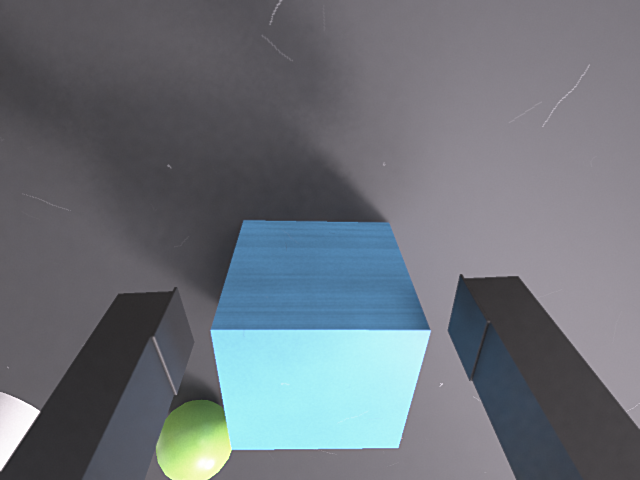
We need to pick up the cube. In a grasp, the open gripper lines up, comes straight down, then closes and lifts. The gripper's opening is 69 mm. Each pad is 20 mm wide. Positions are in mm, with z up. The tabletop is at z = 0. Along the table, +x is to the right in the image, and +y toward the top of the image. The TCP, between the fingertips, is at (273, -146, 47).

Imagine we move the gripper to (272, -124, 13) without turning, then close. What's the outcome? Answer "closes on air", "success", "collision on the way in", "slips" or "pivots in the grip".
closes on air

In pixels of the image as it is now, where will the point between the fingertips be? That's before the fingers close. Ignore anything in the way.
(314, 178)
